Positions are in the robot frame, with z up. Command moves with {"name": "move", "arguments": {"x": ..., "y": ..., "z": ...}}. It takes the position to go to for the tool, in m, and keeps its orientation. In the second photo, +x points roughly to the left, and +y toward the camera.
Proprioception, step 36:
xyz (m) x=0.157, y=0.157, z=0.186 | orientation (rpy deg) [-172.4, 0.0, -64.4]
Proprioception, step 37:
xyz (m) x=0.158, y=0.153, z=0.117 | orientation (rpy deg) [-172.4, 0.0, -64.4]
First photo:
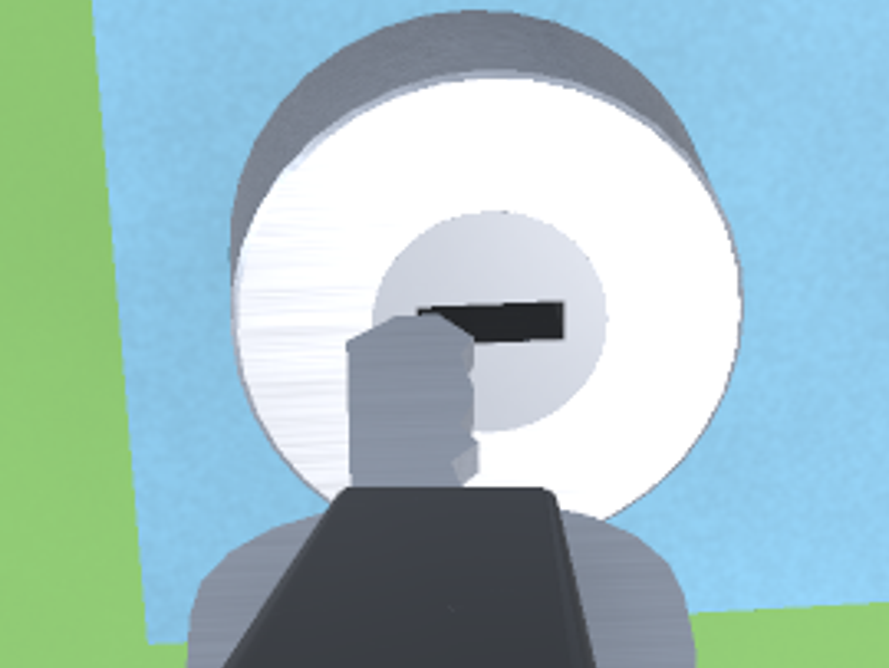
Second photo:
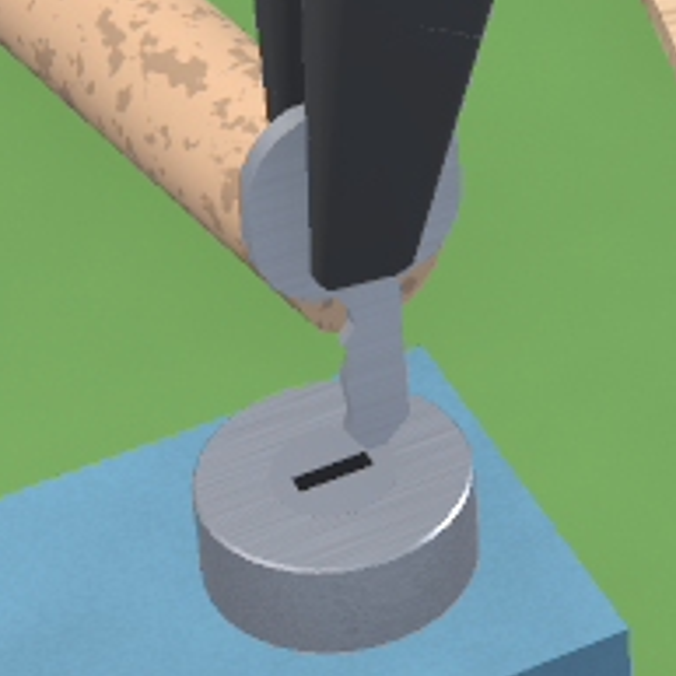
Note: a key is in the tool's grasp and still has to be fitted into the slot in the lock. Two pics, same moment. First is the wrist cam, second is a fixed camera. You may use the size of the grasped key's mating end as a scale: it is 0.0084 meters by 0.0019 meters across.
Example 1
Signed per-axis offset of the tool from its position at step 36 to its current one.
x=0.001, y=-0.004, z=-0.069
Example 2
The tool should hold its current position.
{"name": "move", "arguments": {"x": 0.158, "y": 0.153, "z": 0.117}}
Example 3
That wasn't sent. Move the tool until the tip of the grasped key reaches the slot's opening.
{"name": "move", "arguments": {"x": 0.163, "y": 0.154, "z": 0.114}}
